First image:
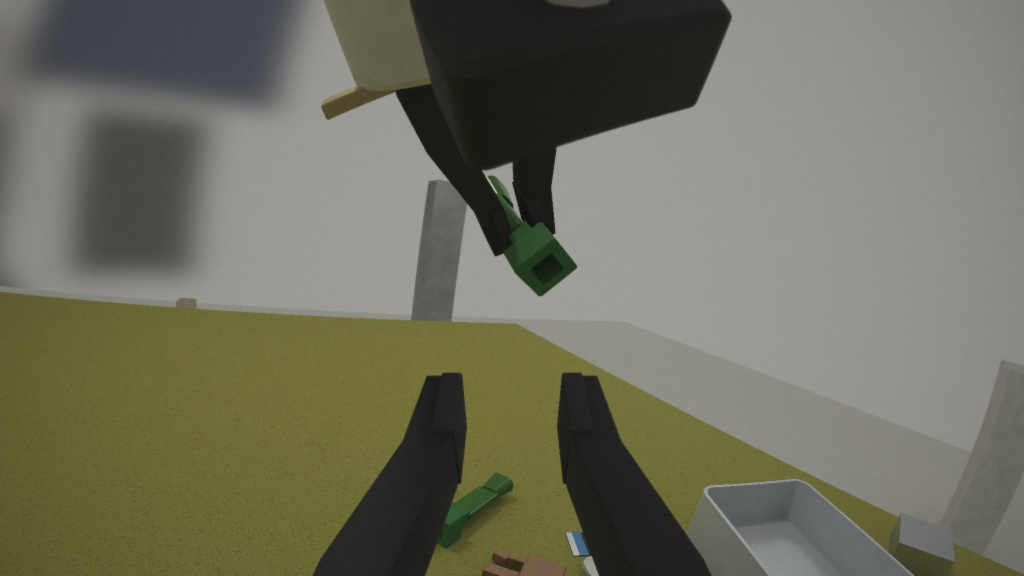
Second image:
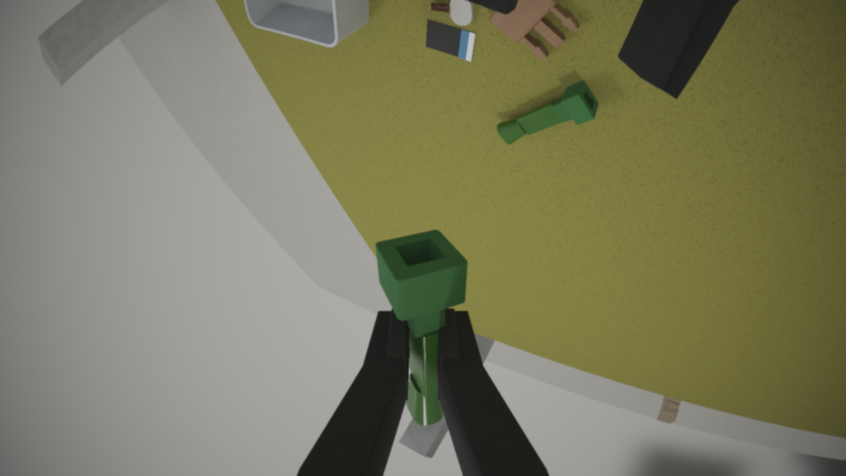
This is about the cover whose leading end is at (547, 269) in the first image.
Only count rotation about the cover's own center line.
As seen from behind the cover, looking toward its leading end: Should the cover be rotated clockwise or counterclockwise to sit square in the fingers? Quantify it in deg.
counterclockwise, 22°
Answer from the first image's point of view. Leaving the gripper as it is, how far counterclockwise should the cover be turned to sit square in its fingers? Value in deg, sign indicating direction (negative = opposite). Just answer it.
-22
